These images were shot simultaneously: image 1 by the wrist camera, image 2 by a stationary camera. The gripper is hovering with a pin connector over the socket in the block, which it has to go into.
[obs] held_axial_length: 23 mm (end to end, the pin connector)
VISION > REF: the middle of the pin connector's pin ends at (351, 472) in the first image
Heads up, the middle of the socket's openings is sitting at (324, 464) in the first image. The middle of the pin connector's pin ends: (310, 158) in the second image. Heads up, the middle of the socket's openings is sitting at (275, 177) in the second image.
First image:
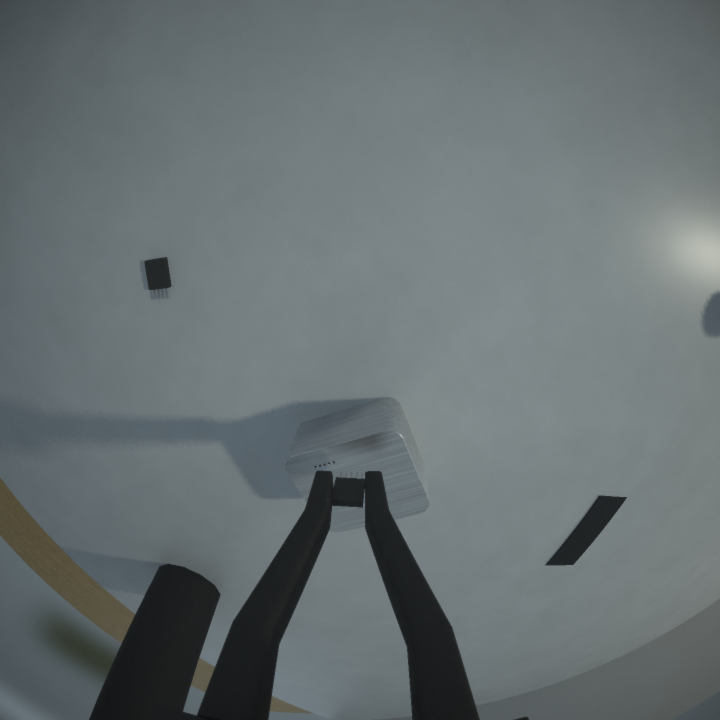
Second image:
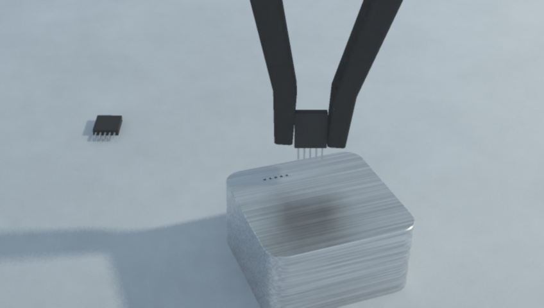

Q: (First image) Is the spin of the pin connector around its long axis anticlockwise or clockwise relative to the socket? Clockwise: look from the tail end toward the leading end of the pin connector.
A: clockwise
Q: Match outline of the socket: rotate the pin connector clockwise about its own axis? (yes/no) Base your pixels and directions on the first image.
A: no
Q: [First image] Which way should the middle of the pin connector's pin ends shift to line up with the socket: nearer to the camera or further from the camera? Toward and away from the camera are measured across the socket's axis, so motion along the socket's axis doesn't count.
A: further
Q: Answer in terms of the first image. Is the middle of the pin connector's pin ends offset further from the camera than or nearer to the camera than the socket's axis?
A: nearer
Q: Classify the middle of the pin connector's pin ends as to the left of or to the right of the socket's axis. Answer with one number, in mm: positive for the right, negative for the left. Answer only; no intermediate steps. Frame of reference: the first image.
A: 13.9
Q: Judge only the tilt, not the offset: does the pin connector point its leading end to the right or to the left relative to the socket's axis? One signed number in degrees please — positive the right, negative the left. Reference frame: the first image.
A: 2
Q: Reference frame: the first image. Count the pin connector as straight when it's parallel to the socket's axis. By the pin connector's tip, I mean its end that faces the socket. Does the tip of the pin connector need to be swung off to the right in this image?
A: No.
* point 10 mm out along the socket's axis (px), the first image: (321, 477)
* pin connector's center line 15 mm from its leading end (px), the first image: (348, 492)
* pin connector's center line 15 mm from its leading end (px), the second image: (310, 127)
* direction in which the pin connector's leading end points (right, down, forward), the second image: [0.00, 0.87, 0.49]
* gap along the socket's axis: 8.1 mm
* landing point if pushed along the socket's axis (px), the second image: (309, 174)
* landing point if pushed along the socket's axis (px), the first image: (352, 462)
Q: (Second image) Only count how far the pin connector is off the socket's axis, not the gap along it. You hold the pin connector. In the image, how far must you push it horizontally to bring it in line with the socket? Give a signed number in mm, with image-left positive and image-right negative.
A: +14.4 mm
